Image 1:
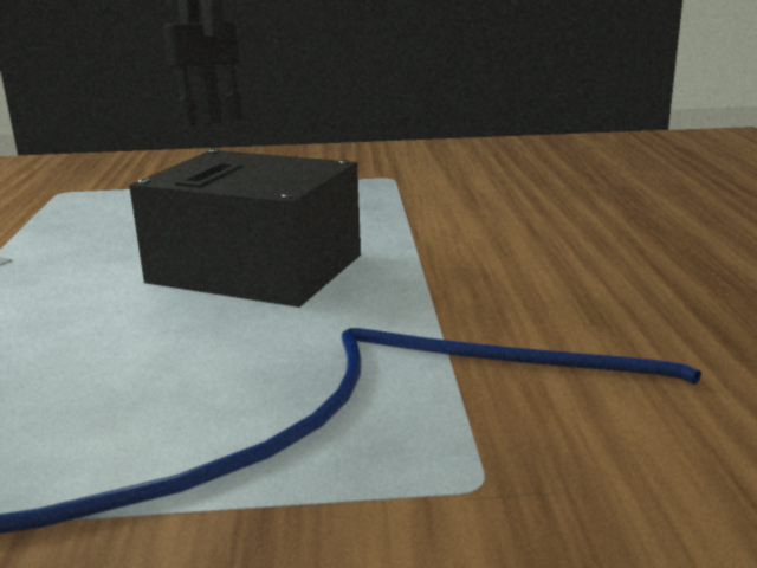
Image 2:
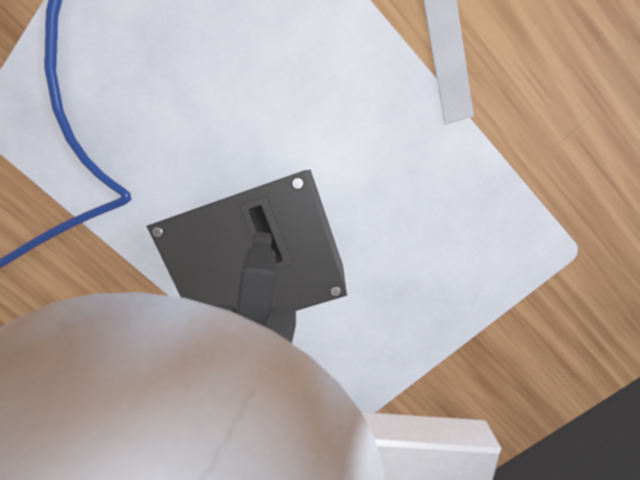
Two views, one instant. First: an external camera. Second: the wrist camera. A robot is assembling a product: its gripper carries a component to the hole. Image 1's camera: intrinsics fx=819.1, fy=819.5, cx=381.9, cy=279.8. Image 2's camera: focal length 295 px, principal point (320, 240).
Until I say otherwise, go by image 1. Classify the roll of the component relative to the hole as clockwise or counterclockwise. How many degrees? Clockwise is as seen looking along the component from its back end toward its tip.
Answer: clockwise, 30 degrees
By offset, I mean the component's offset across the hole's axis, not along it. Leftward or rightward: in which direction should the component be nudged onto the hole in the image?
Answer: Leftward
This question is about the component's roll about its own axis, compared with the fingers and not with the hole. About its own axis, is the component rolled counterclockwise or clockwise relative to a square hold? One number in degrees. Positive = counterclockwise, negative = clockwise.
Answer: -10
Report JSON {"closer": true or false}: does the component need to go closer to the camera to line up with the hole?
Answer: {"closer": true}
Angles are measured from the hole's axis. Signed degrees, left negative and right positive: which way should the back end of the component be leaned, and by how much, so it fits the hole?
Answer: +2°
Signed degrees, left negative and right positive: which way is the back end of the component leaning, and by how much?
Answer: -2°
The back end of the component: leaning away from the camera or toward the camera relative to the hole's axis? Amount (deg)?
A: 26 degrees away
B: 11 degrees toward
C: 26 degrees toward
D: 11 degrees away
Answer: D
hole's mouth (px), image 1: (209, 172)
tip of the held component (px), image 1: (213, 123)
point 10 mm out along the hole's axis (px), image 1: (207, 153)
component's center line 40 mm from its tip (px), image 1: (202, 43)
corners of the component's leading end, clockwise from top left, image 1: (184, 126), (236, 120), (242, 120), (190, 126)
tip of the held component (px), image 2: (258, 261)
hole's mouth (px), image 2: (266, 235)
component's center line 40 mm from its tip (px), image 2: (253, 306)
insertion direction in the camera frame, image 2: [0.03, -0.24, 0.97]
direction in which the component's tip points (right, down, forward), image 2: [-0.15, -0.32, 0.94]
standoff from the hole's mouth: 24 mm
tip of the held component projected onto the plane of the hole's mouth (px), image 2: (269, 248)
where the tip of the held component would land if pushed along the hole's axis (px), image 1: (218, 169)
